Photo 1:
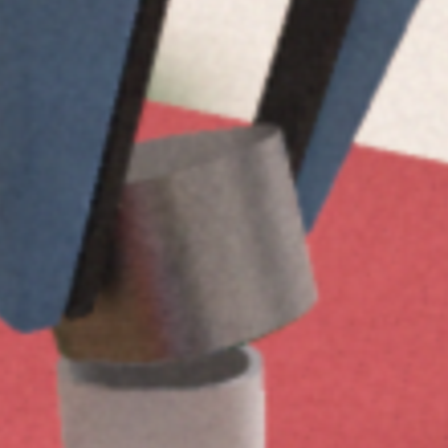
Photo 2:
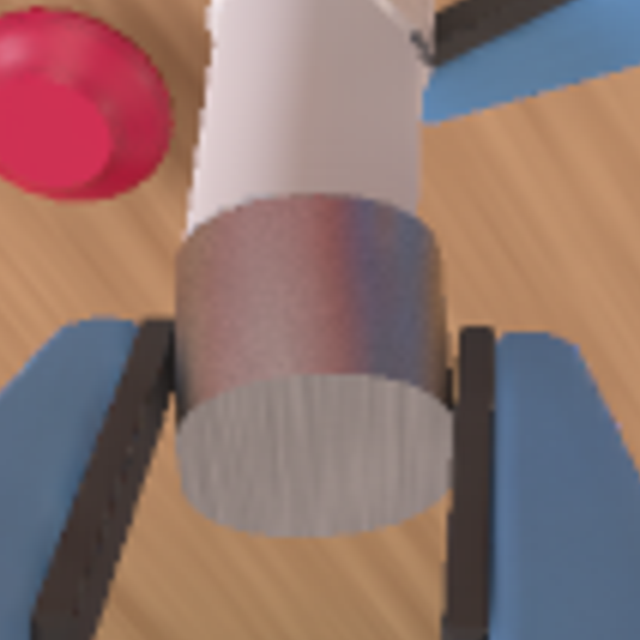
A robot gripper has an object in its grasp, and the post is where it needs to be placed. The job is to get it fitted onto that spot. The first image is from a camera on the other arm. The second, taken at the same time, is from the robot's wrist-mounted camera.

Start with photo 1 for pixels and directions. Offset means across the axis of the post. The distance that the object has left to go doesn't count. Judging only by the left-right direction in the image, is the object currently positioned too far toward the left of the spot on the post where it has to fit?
No

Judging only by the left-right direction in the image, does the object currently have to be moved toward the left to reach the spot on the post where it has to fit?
Yes

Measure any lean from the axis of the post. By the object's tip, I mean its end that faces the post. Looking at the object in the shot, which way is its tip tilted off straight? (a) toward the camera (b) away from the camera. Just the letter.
a

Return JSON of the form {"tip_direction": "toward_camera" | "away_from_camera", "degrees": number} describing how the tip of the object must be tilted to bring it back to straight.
{"tip_direction": "away_from_camera", "degrees": 5}

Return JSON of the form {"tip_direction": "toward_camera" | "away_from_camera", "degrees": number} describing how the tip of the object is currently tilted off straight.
{"tip_direction": "toward_camera", "degrees": 5}

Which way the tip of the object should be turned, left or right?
It should be turned to the left.

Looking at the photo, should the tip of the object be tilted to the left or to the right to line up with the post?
To the left.

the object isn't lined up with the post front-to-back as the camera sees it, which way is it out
forward, toward the camera
